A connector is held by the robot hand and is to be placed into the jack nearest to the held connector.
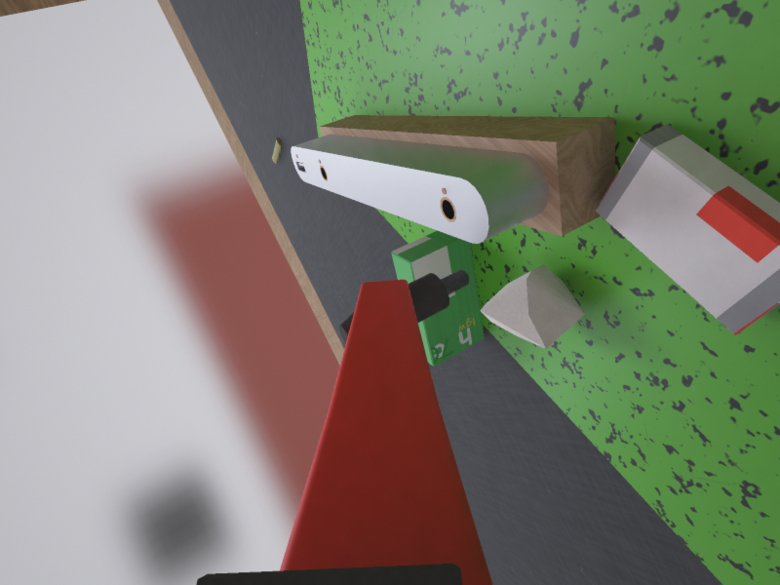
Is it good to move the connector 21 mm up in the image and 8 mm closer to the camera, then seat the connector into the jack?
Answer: Yes. It's already straight, so go ahead.
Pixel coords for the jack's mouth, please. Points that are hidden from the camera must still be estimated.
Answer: (448, 209)
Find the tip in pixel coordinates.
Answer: (465, 276)
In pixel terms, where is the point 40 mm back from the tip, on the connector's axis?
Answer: (357, 331)
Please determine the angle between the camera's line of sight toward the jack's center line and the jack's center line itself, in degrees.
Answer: 60 degrees
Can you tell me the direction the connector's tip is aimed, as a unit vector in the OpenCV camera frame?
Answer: [0.85, -0.42, 0.34]
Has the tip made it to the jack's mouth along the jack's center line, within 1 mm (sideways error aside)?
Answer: Yes
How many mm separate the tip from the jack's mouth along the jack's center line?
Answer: 0 mm
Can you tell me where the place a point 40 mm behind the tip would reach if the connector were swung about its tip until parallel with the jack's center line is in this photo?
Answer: (357, 331)
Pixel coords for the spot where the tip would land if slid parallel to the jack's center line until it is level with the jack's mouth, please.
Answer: (465, 276)
